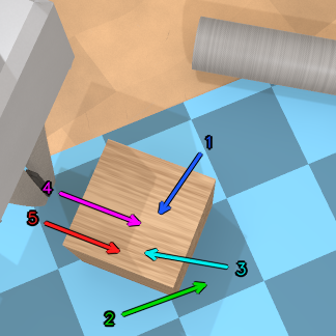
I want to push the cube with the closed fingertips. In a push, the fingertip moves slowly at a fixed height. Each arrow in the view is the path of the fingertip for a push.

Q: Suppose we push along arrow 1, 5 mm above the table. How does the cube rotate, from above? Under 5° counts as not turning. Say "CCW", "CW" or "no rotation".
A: no rotation
